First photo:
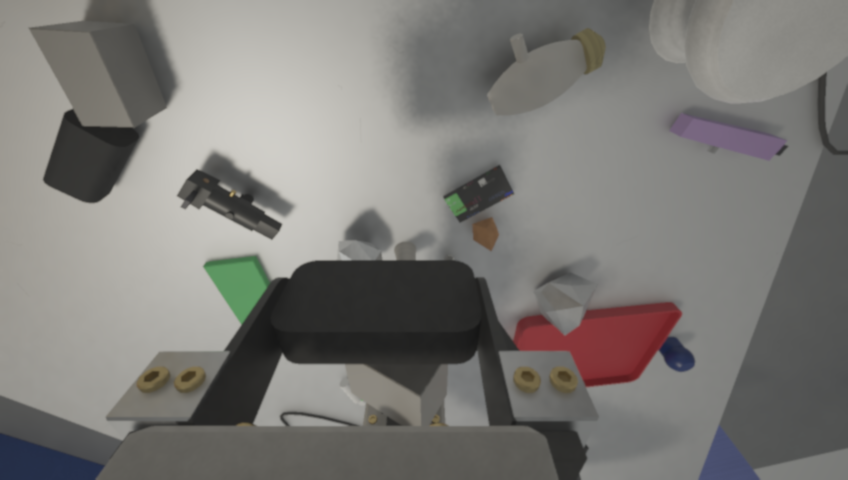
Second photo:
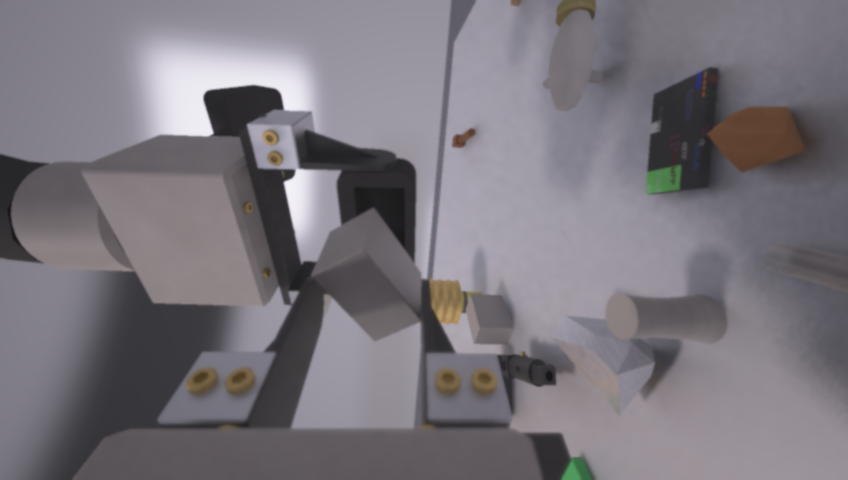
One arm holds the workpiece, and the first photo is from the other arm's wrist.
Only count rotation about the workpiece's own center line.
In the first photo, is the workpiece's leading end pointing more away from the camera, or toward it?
Toward
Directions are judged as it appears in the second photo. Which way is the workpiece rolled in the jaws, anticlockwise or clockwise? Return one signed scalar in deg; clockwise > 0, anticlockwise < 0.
-32
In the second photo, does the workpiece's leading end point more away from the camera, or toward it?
Away
